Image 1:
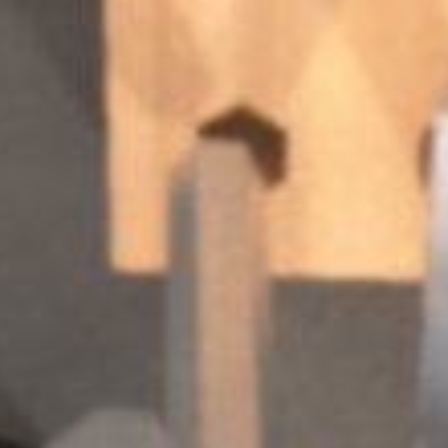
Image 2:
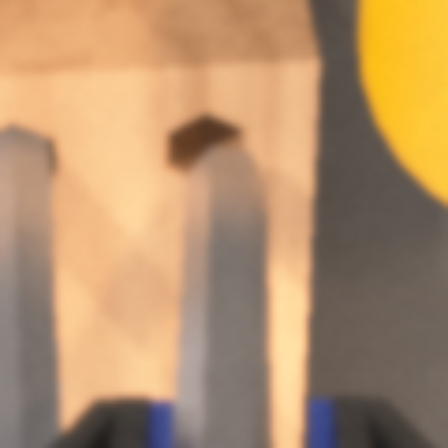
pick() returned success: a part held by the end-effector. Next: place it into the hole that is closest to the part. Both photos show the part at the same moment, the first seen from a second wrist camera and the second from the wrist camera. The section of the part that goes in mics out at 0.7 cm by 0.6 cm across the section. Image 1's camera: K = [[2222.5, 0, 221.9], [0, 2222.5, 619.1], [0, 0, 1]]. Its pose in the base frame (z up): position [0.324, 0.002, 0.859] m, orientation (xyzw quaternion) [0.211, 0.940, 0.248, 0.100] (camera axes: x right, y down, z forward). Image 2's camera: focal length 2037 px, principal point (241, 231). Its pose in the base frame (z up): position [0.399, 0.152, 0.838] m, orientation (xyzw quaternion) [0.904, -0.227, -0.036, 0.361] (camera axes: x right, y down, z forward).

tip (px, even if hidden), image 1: (215, 174)
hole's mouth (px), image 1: (240, 155)
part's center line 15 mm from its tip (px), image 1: (219, 299)
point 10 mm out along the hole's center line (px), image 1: (229, 202)
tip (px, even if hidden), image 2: (226, 178)
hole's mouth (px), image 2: (205, 149)
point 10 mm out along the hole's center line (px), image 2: (216, 226)
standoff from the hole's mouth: 4.0 mm
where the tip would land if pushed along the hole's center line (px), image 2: (222, 148)
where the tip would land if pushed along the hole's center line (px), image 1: (220, 155)

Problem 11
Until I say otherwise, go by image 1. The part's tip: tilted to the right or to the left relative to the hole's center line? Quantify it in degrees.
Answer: left, 9 deg

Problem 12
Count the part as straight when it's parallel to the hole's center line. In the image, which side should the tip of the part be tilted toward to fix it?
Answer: Right

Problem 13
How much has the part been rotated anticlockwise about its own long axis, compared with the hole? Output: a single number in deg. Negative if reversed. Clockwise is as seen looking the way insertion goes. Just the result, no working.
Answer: +23

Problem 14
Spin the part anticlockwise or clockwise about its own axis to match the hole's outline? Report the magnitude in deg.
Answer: clockwise, 23 deg

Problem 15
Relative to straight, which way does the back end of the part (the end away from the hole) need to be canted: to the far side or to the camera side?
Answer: Camera side

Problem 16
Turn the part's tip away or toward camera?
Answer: away

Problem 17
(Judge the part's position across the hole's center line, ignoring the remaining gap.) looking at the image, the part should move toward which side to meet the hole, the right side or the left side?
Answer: the right side

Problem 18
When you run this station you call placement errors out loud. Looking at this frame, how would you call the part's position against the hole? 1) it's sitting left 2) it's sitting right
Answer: 1

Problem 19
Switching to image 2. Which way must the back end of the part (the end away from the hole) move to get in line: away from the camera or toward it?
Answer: Away from the camera

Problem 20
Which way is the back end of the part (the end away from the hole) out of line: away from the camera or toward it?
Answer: Toward it
